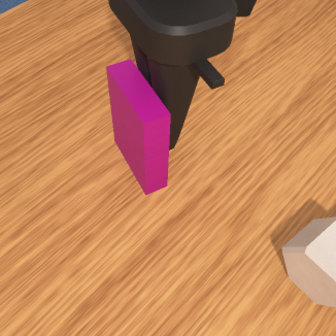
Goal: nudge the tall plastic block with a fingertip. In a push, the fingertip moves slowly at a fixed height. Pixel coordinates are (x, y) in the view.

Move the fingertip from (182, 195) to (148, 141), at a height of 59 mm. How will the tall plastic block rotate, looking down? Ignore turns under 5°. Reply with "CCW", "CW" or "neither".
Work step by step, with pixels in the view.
In the view, it goes mostly up.
The center of mass is at (138, 129). Projected to the push's height, it's at (138, 118).
The push's line passes through the center of mass.
Pushing up, through the center of mass, slides it with almost no turn.
Answer: neither
